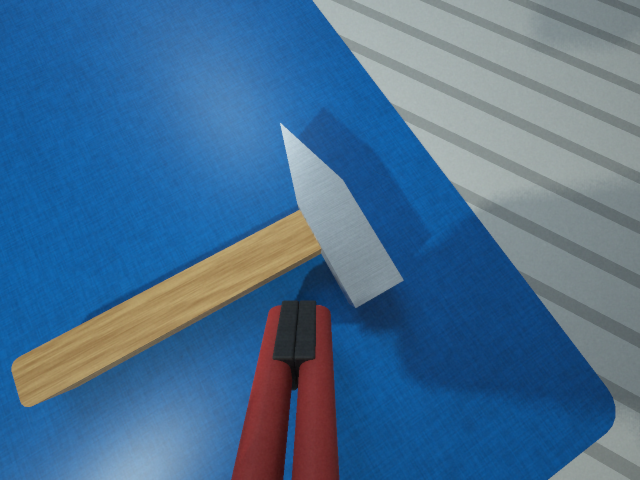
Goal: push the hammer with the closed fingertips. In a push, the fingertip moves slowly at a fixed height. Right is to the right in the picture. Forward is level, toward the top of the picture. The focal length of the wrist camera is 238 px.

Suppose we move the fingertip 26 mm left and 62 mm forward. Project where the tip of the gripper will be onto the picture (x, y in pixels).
(253, 198)

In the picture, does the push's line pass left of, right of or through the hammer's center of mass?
Left of it

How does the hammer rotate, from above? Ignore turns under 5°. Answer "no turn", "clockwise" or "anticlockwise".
clockwise

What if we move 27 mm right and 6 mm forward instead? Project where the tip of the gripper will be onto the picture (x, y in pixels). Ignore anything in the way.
(355, 305)
